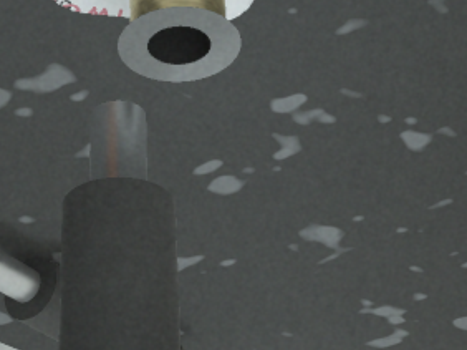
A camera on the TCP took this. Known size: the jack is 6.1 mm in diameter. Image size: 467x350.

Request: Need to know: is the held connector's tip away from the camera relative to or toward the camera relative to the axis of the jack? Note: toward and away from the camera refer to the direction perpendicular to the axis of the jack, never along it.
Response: Away
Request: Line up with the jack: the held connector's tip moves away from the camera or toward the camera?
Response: Toward
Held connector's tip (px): (117,109)
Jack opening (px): (179,45)
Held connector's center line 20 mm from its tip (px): (119,294)
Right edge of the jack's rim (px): (211,44)
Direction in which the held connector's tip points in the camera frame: [0.00, -0.81, 0.58]
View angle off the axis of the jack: 53°
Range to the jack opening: 12.1 cm
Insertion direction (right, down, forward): [0.00, -0.81, 0.58]
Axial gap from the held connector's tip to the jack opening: 2.6 mm
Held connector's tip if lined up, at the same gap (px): (180,67)
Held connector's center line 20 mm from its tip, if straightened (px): (119,294)
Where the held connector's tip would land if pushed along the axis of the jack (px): (117,88)
